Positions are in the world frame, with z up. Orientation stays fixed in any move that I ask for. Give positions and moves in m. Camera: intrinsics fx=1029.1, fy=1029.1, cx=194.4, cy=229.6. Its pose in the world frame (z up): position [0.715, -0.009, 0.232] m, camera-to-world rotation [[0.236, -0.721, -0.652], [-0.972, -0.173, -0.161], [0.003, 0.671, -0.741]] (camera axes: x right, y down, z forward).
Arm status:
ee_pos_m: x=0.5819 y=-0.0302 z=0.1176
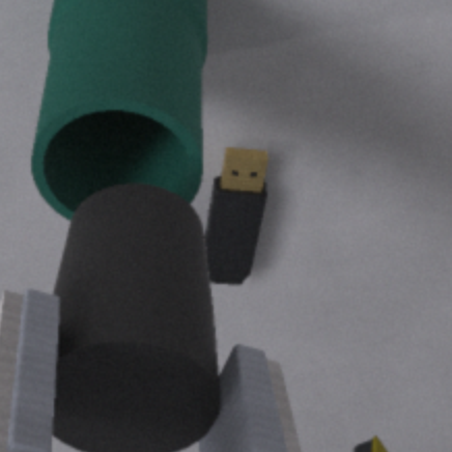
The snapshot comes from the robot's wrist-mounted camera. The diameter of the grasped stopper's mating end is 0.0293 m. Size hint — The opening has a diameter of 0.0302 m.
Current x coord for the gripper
0.5819
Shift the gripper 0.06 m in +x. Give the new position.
x=0.6419 y=-0.0302 z=0.1176
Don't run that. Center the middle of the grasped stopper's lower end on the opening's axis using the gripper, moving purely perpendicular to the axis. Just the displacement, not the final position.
x=0.0019 y=0.0051 z=0.0000
